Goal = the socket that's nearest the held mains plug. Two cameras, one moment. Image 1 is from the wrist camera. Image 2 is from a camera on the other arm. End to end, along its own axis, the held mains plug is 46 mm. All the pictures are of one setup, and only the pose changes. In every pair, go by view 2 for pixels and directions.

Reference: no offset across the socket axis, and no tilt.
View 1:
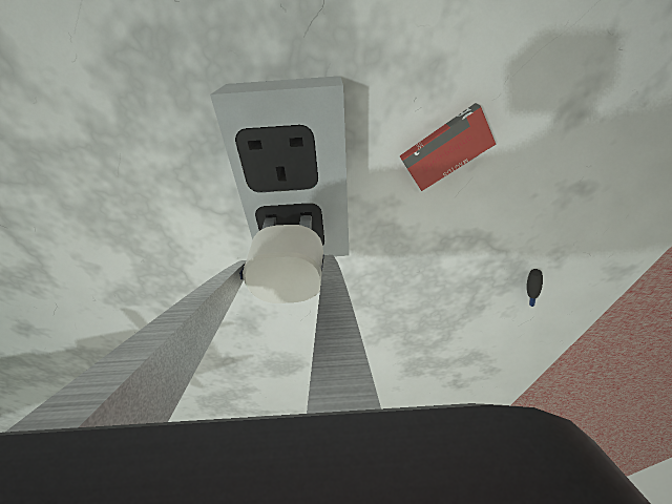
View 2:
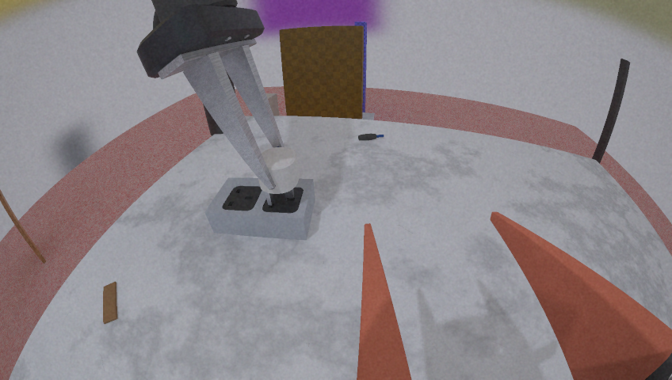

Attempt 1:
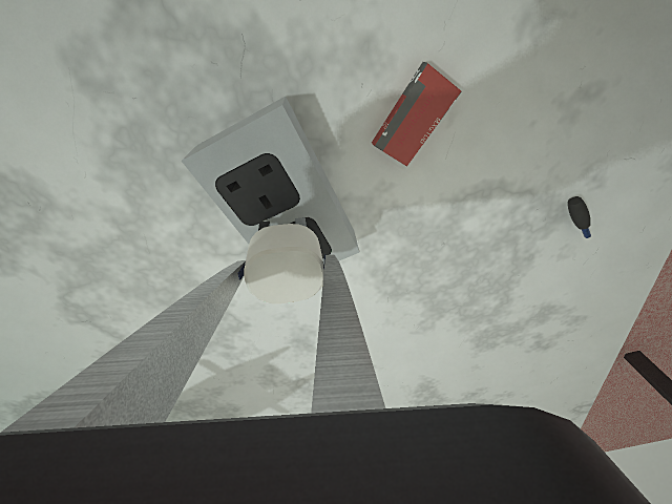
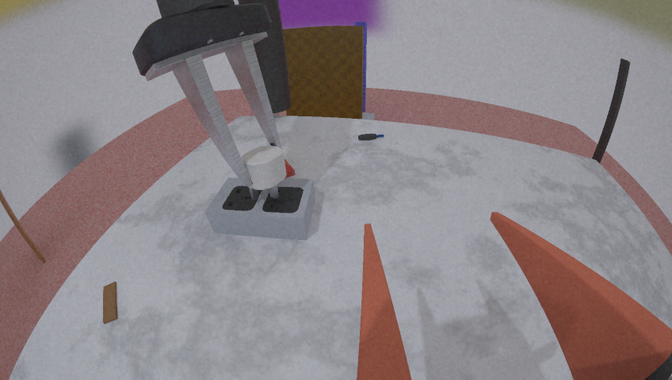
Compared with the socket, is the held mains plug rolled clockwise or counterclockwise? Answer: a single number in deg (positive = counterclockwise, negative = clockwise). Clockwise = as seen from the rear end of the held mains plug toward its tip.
-23

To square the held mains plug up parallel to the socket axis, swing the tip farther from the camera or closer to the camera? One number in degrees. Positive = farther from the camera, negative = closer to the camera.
5
